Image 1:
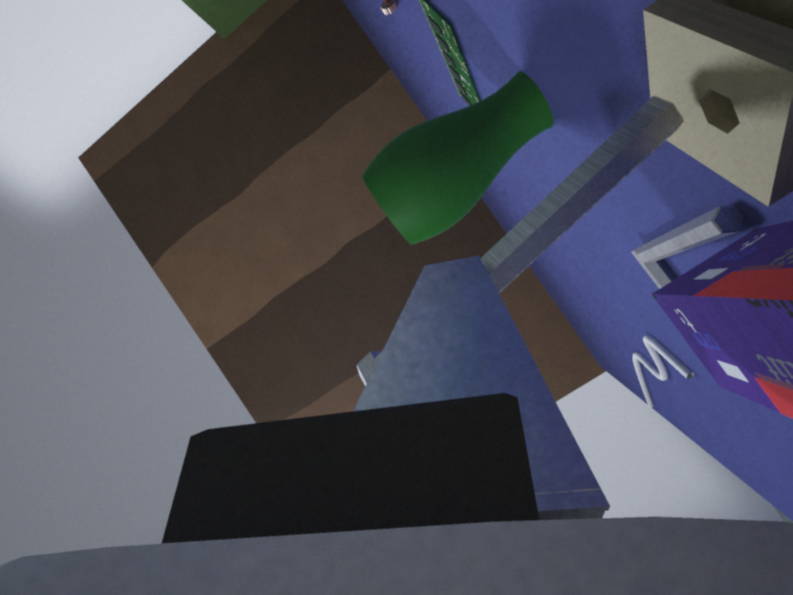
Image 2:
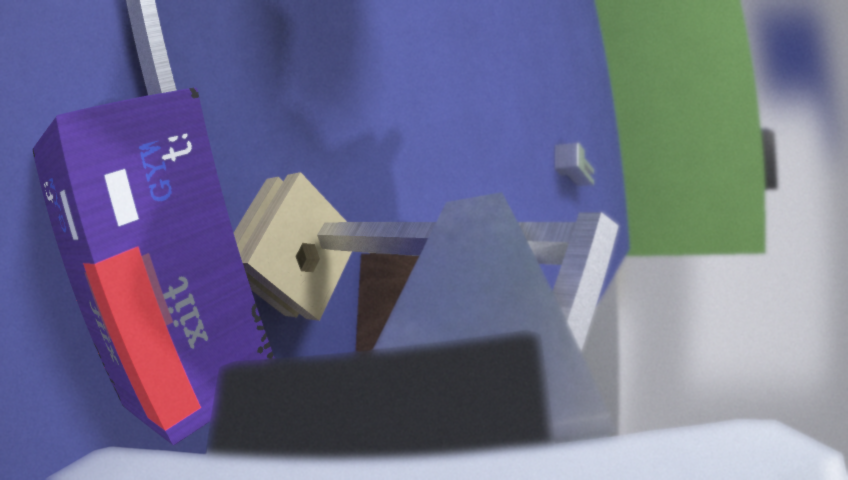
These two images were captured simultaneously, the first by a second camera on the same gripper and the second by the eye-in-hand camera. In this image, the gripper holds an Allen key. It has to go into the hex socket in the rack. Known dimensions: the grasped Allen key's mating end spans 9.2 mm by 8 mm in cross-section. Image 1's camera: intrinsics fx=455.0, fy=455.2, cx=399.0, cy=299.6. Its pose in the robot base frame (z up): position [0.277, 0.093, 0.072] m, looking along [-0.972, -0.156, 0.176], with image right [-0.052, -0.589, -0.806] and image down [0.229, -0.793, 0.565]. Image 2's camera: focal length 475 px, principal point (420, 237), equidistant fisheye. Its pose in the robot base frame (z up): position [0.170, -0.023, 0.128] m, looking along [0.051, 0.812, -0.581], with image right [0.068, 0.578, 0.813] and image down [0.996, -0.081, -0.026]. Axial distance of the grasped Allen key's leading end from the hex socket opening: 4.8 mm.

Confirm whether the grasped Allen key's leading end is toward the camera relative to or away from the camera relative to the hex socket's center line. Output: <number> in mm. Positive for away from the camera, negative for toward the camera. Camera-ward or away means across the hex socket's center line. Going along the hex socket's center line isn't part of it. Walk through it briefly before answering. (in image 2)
Image 2: tip at (328, 236), hex socket at (307, 257)
Image 1: tip at (666, 111), hex socket at (718, 111)
Let g be the gap along the axis, d the offset away from image 2's camera, and s the offset downward in image 2
s ≈ -6.3 mm
In image 2 it looks 6.2 mm out along the axis: 0.65 g + 0.76 d + 0.03 s = 6.2
In image 1 it looks 6.5 mm out along the axis: 0.88 g - 0.14 d - 0.46 s = 6.5
Solving: g = 4.8 mm, d = 4.3 mm
Final answer: 4.3

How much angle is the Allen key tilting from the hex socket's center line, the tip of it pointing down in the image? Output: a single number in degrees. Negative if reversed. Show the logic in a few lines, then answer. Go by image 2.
Tip at (328, 236)
50 mm back along its center line: (456, 240)
If it were straight, that would be at (474, 230)
The difference has a component of 10.1 px down in the image
At about 4.29 px/mm, that's 10.1 / 4.29 = 2.4 mm
Its rear end leans asin(2.4 / 50) = 3° that way, so its tip points up in the image
Final answer: -3

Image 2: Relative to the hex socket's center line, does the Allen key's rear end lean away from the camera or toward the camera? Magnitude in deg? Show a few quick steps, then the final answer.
Tip at (328, 236)
50 mm back along its center line: (456, 240)
If it were straight, that would be at (474, 230)
The difference has a component of 15.5 px toward the camera
At about 2.15 px/mm, that's 15.5 / 2.15 = 7.2 mm
Its rear end leans asin(7.2 / 50) = 8° that way, so its tip points away from the camera
Final answer: toward, 8°
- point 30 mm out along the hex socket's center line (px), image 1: (581, 205)
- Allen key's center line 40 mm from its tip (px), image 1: (519, 249)
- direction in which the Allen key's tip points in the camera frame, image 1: [0.71, -0.68, -0.16]
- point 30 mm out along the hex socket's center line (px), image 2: (383, 257)
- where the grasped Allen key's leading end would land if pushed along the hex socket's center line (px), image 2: (317, 236)
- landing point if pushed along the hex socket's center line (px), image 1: (688, 96)
